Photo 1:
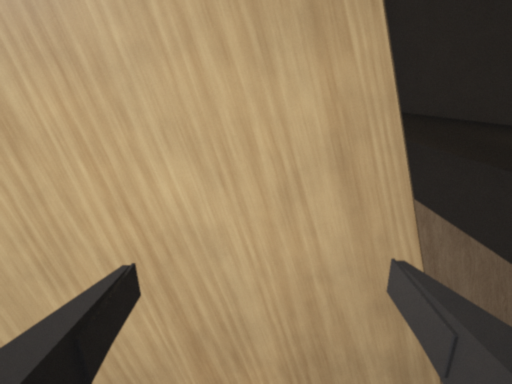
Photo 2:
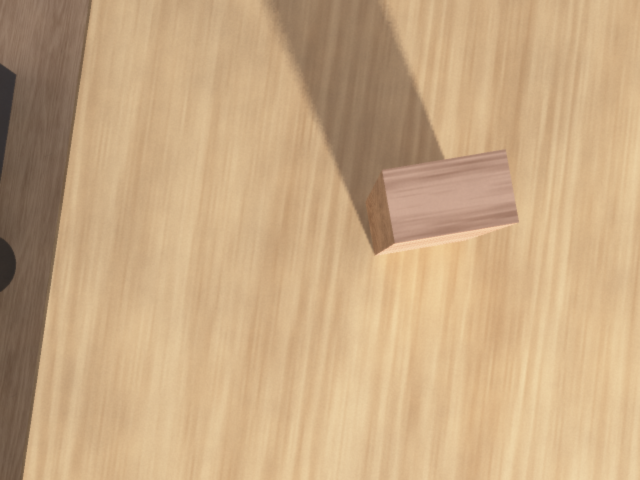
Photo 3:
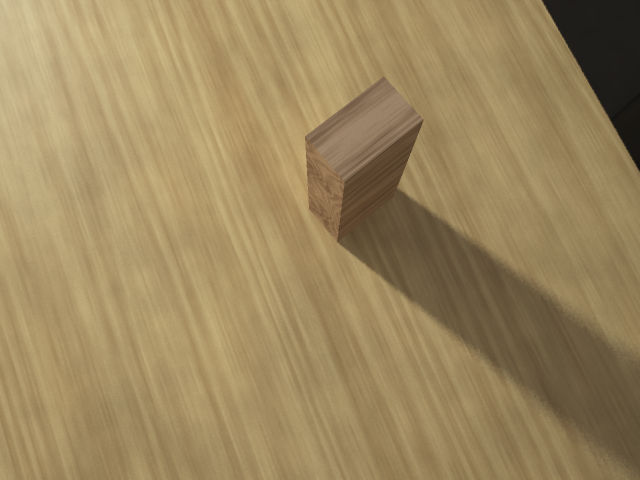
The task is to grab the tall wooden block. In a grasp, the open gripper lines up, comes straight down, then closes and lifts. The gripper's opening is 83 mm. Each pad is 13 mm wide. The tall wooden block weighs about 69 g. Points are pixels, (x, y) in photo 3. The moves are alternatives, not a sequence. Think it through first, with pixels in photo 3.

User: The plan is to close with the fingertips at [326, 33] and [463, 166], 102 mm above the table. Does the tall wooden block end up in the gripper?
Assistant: Way in: clear.
The fingers overlap it by 3 mm from their tips.
Width at the pads: 25 mm
Once gripped, the pads press on it head-on.
Weight: about 69 g
Center of mass: [356, 171], 18 mm horizontally from the middle of where it's gripped
The pads can hold that.
Answer: Yes

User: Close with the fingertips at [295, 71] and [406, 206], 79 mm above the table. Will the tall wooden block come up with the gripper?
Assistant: Way in: clear.
The fingers overlap it by 26 mm from their tips.
Width at the pads: 27 mm
Once gripped, the pads press on it head-on.
Weight: about 69 g
Center of mass: [356, 171], 1 mm horizontally from the middle of where it's gripped
The pads can hold that.
Answer: Yes.

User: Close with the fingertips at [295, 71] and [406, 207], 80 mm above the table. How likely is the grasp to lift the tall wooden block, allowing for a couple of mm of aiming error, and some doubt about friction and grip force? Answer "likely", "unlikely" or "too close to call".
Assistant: Way in: clear.
The fingers overlap it by 25 mm from their tips.
Width at the pads: 27 mm
Once gripped, the pads press on it head-on.
Weight: about 69 g
Center of mass: [356, 171], 1 mm horizontally from the middle of where it's gripped
The pads can hold that.
Answer: likely

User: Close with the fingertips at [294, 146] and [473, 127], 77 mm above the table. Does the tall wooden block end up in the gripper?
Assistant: Way in: clear.
The fingers overlap it by 28 mm from their tips.
They meet a corner or a slope.
That's too steep for friction to hold.
Answer: No.

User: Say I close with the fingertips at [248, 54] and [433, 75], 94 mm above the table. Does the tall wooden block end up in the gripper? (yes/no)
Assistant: Way in: clear.
Between the pads: nothing. They close 3 mm to the side of it.
Answer: no
